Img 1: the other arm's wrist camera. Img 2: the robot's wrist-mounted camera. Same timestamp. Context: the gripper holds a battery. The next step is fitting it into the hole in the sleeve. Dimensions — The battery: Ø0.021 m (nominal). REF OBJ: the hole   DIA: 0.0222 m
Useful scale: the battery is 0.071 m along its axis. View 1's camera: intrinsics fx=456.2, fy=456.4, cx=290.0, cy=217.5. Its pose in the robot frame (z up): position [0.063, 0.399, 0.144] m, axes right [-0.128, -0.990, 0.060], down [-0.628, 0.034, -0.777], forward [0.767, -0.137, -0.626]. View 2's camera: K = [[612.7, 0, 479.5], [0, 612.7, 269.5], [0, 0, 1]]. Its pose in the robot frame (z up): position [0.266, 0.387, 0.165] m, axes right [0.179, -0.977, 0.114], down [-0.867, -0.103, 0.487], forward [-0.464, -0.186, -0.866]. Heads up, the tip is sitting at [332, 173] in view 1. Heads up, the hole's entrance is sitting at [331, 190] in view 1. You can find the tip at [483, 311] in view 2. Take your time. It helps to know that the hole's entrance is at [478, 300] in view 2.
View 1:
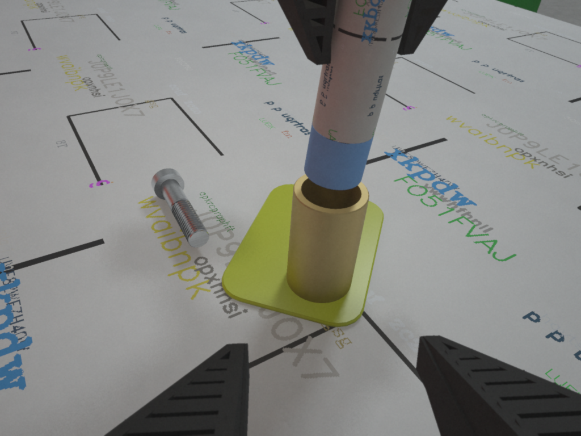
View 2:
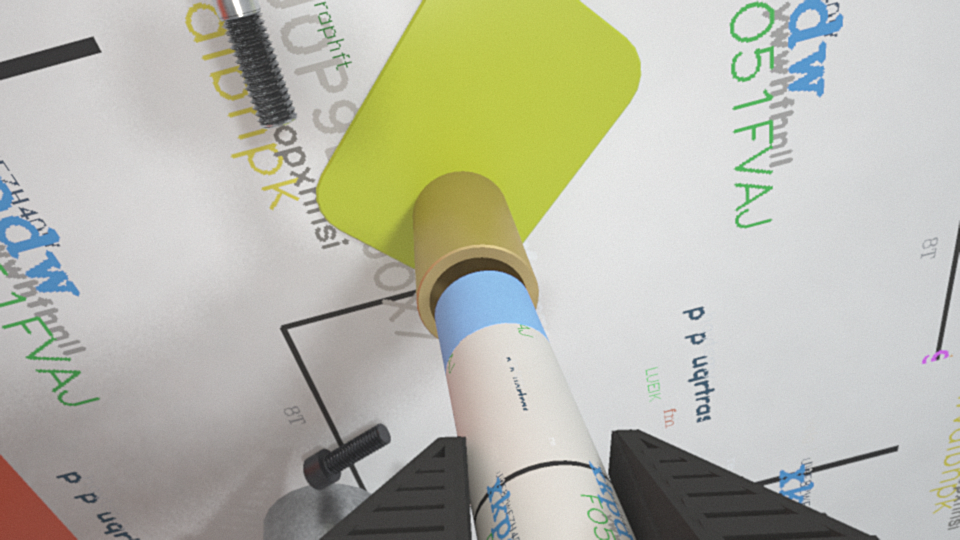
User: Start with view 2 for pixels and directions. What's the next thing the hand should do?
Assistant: Tilt the battery's back end 3° left and 3° towards the camera, pivoting on its tip. Move the battery 1.2 mm away from the camera. Then slide it straight in.
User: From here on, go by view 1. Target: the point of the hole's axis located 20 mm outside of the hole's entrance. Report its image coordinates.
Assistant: [338, 142]
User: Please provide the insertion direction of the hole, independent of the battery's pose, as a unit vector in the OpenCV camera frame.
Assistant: [-0.06, 0.78, 0.63]
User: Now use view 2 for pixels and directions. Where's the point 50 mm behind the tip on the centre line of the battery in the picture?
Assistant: [543, 506]
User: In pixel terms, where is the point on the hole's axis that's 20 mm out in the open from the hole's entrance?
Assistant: [489, 354]
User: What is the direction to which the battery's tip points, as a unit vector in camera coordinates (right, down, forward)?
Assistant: [-0.17, -0.52, 0.84]
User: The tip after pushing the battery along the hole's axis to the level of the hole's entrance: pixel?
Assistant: [479, 295]
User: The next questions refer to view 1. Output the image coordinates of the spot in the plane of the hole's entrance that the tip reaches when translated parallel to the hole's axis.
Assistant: [330, 188]
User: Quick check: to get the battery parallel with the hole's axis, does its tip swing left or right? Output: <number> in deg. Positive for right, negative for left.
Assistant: 4
